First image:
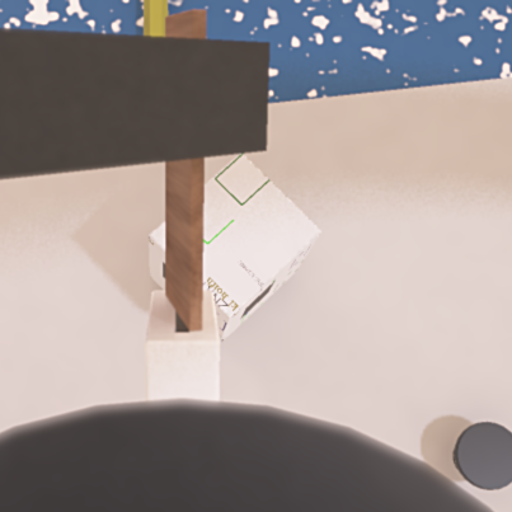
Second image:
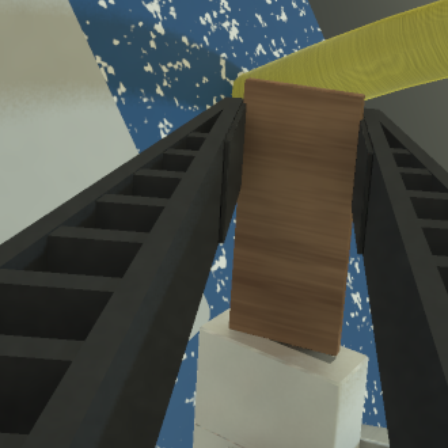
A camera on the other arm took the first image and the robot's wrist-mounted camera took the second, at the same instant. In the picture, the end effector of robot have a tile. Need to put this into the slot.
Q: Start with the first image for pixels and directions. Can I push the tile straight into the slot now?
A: No. Turn the tile 12° clockwise, as seen from its rear end. Then slide it straight in.
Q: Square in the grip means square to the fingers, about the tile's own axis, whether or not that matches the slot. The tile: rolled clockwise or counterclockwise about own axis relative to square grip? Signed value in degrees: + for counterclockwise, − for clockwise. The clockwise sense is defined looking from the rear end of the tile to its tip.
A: -18
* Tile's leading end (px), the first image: (182, 312)
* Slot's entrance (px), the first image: (182, 313)
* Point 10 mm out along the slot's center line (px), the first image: (182, 254)
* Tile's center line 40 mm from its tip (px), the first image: (184, 62)
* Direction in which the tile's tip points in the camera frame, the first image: [-0.01, 0.96, 0.28]
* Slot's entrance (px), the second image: (282, 340)
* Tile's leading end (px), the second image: (283, 340)
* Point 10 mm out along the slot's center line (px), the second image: (286, 290)
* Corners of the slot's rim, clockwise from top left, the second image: (231, 324), (238, 319), (336, 357), (330, 363)
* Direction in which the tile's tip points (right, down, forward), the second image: [-0.08, 0.98, 0.20]
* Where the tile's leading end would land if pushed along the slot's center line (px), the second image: (283, 341)
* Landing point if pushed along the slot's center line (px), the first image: (182, 313)
